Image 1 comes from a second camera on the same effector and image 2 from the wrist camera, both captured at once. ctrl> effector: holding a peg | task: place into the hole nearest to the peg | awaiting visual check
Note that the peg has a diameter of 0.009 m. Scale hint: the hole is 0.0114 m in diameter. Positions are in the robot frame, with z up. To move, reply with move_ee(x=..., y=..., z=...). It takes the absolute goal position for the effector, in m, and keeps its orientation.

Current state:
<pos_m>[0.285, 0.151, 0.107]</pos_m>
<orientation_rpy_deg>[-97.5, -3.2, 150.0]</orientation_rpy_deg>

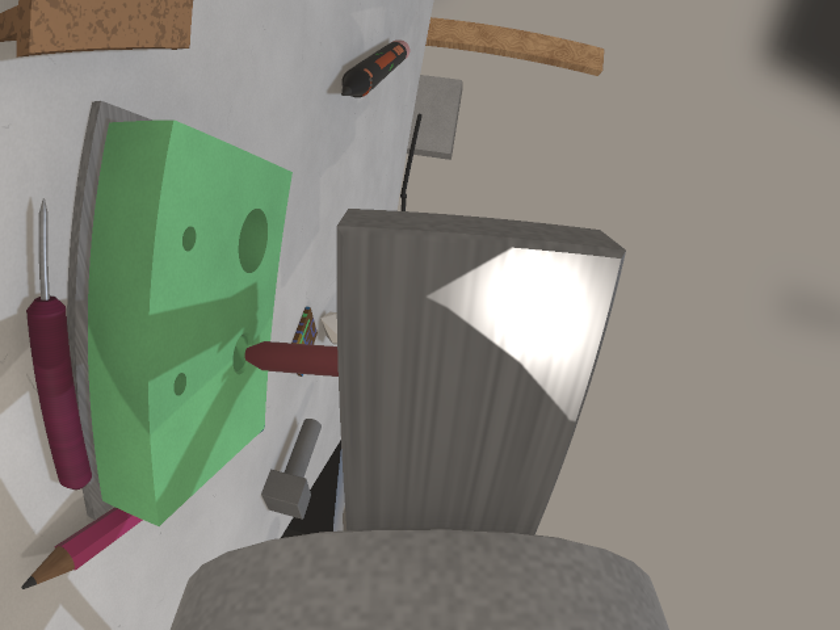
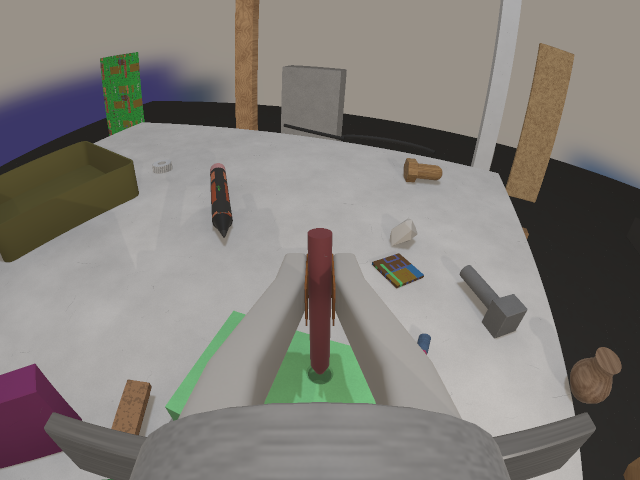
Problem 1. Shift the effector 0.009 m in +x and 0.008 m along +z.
move_ee(x=0.294, y=0.151, z=0.115)
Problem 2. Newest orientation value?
[-97.5, -3.2, 150.0]
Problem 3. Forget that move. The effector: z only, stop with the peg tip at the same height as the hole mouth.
move_ee(x=0.285, y=0.151, z=0.106)
